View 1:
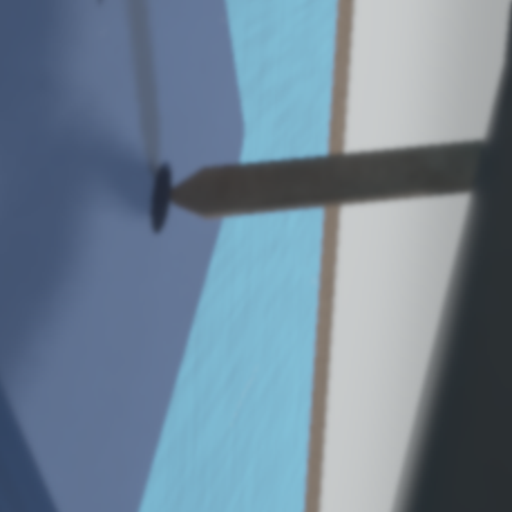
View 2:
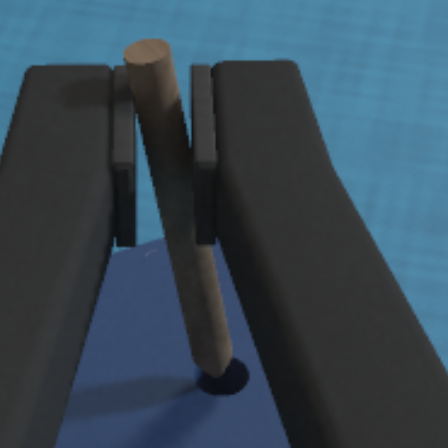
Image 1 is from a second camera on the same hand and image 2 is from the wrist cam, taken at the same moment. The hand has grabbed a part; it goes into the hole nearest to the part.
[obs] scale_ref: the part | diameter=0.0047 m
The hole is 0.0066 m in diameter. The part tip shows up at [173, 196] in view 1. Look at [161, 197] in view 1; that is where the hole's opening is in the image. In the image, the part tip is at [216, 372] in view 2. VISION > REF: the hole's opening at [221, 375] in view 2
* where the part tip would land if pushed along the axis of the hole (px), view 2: [216, 380]

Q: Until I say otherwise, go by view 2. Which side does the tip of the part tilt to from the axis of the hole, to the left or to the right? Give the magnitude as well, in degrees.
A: 9° right

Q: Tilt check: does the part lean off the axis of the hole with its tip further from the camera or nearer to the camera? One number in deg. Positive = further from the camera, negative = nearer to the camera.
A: -4

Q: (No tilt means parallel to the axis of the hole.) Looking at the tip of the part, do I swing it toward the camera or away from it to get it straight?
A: Away
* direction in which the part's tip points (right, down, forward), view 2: [0.16, 0.76, 0.64]

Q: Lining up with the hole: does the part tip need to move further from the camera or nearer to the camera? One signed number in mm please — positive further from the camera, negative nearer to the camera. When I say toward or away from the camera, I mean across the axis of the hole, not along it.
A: 0.7
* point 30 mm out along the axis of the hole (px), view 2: [223, 179]
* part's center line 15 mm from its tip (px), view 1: [341, 179]
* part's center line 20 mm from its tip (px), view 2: [187, 238]
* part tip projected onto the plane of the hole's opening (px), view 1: [159, 195]
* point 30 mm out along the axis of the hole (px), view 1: [494, 224]

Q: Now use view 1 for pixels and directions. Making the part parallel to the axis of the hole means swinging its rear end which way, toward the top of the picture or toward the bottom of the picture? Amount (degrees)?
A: 10° down

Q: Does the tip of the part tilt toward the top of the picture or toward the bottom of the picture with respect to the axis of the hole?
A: down

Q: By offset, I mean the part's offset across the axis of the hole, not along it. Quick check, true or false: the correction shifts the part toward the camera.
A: False

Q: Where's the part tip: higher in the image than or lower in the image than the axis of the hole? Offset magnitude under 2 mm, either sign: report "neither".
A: neither

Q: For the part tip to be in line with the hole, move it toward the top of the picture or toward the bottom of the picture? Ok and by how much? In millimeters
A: 0.2 mm down
